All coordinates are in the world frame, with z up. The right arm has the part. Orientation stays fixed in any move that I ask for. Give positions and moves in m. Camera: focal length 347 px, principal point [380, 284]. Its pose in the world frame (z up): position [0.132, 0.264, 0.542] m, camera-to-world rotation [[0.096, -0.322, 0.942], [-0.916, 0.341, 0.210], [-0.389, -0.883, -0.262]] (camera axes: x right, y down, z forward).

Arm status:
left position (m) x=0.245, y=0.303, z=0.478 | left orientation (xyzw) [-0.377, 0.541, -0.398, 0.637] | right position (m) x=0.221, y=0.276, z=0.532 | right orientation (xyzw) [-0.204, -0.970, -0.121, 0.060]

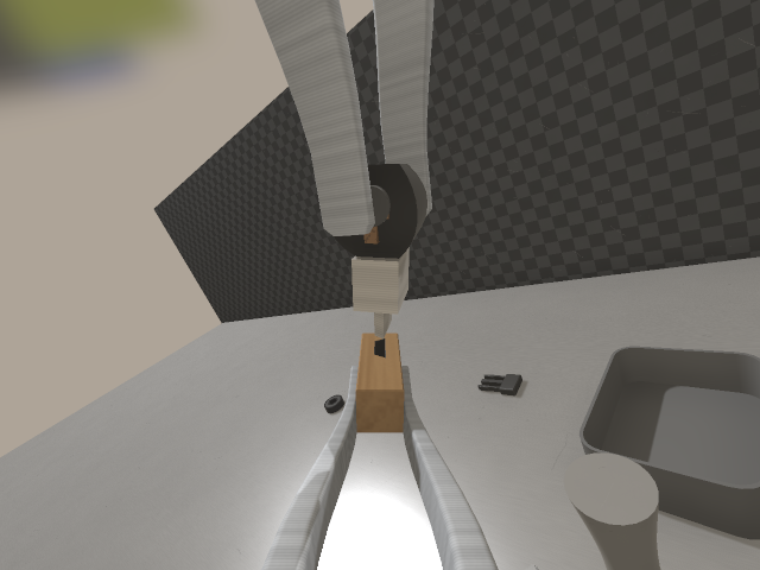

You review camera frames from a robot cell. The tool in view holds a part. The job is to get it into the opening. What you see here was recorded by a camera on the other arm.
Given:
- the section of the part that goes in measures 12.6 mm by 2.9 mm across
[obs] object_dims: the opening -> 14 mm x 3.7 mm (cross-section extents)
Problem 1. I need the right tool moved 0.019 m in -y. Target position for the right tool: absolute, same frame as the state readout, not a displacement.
x=0.221, y=0.257, z=0.532
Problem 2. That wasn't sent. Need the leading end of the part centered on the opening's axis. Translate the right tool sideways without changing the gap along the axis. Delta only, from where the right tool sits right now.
x=0.025, y=0.003, z=0.001
